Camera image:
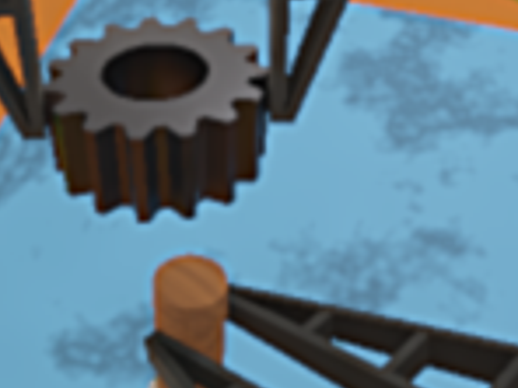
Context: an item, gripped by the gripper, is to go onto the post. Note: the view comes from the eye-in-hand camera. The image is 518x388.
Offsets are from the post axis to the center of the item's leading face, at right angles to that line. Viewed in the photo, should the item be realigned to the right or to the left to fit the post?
Right
